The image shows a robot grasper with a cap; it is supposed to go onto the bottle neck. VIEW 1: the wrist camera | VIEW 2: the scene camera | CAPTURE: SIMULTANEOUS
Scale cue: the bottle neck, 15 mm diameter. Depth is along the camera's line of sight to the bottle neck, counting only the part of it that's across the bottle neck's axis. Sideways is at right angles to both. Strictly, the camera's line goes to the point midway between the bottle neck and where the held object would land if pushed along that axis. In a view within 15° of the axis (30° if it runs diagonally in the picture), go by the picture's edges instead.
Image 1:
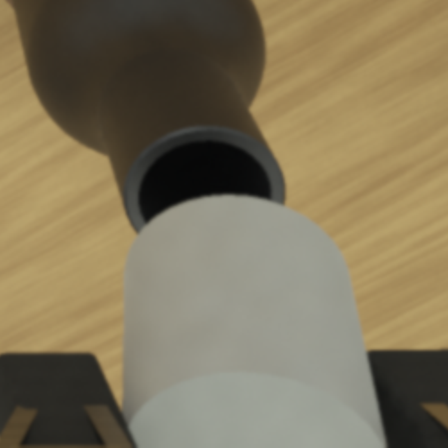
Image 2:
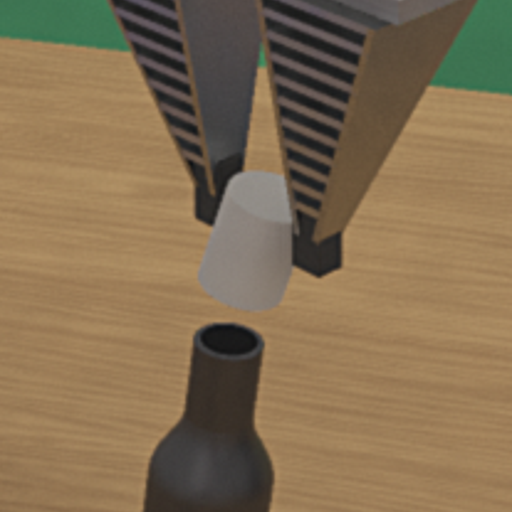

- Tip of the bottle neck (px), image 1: (204, 196)
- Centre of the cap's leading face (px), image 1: (234, 281)
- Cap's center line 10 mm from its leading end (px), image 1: (241, 356)
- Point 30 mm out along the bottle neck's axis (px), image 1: (286, 390)
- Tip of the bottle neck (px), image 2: (229, 339)
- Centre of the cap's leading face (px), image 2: (240, 285)
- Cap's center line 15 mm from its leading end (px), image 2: (260, 227)
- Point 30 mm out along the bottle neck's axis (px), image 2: (245, 217)
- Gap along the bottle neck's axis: 13 mm
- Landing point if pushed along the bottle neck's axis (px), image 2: (232, 338)
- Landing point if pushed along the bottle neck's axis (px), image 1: (202, 206)
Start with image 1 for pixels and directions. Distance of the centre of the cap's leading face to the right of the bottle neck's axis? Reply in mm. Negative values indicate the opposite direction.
0
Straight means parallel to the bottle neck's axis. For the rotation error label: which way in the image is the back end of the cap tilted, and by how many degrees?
Left, 10°
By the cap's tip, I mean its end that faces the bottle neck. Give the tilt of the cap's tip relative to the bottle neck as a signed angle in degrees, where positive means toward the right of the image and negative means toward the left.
+10°
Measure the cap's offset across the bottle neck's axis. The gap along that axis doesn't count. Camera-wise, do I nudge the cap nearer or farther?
nearer
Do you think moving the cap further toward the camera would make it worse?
No
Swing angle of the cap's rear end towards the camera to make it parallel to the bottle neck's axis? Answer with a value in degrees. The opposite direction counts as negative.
1
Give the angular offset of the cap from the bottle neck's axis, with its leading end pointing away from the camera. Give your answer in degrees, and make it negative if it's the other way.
-1
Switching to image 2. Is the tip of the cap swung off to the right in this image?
No.
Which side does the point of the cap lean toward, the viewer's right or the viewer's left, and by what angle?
The viewer's left, 10°
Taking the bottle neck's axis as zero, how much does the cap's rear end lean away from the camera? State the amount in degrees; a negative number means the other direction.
-2
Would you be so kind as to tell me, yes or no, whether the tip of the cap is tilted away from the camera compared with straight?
Yes
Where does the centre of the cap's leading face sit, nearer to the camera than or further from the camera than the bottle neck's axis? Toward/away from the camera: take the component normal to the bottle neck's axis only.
Further
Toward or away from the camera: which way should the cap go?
Toward the camera
